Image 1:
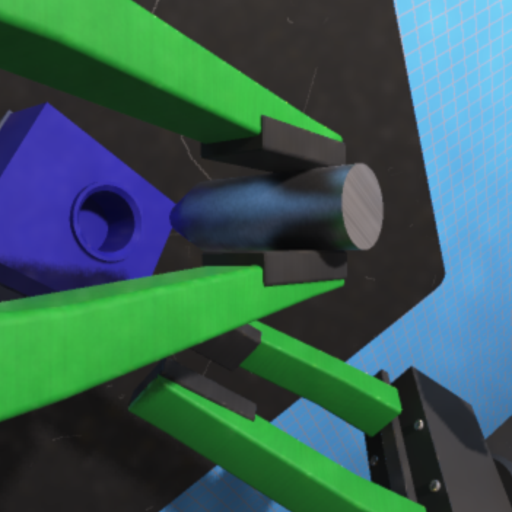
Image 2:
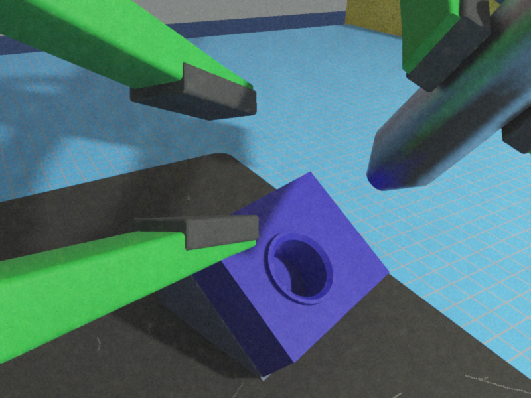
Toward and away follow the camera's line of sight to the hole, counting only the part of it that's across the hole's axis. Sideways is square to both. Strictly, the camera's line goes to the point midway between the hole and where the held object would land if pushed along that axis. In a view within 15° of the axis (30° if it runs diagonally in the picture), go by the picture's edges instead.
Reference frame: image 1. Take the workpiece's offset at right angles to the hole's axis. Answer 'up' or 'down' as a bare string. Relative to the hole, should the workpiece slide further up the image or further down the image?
up
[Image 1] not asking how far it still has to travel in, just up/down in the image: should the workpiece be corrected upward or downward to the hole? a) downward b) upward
b
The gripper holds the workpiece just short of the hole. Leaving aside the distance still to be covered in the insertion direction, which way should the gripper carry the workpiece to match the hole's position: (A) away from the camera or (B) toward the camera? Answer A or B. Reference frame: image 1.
A
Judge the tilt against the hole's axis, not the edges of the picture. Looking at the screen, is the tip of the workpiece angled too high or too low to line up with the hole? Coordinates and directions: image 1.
Too high
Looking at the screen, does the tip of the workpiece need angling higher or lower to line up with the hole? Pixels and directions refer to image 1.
Lower
